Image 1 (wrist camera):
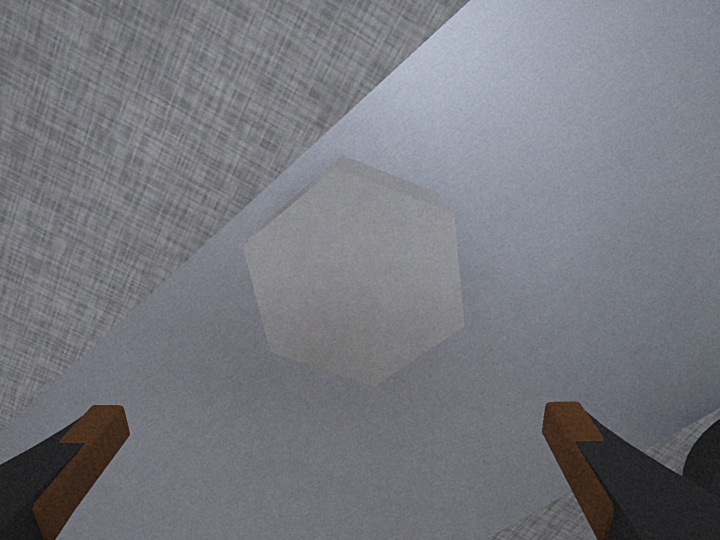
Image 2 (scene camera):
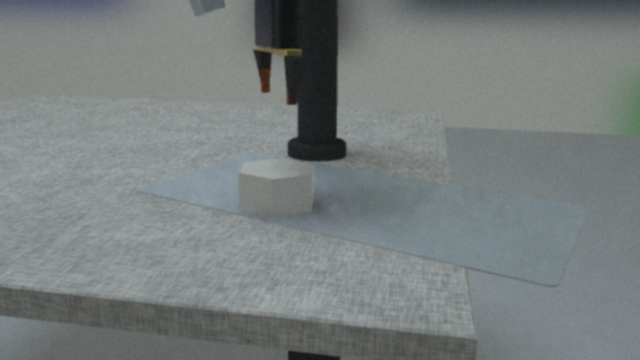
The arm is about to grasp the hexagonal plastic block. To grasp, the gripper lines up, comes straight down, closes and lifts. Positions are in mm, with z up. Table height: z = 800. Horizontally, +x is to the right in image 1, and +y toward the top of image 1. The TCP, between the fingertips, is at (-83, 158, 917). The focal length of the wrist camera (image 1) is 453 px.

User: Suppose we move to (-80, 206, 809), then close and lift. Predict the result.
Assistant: It slips out as the fingers close.
